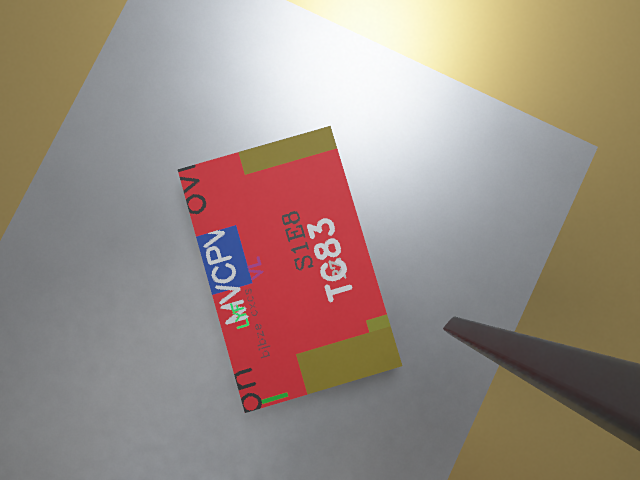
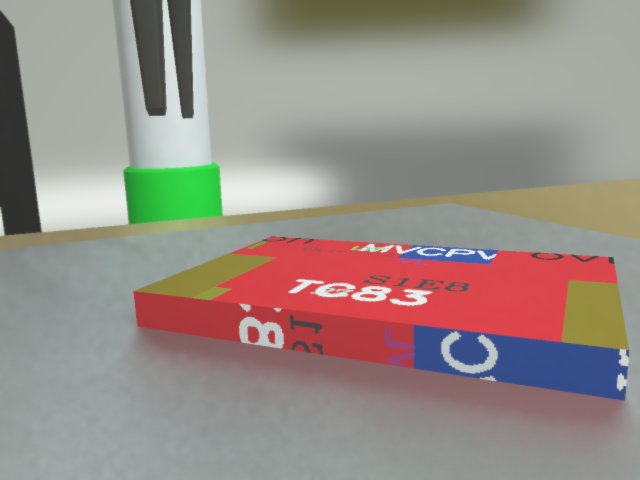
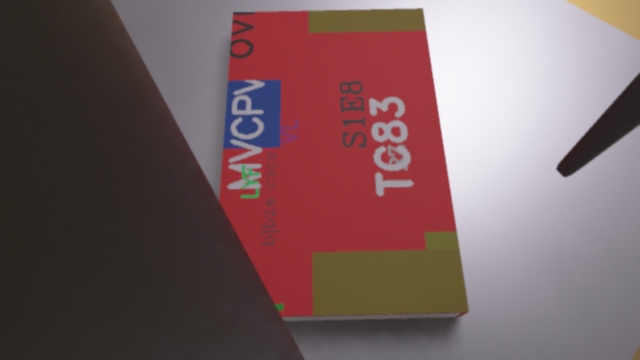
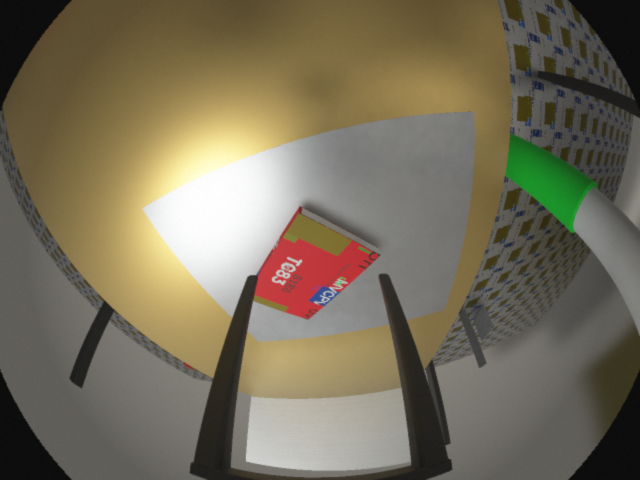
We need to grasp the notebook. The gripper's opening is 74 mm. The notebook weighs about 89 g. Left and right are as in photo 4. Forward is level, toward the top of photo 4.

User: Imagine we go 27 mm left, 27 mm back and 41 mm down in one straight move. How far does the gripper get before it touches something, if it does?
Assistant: All the way
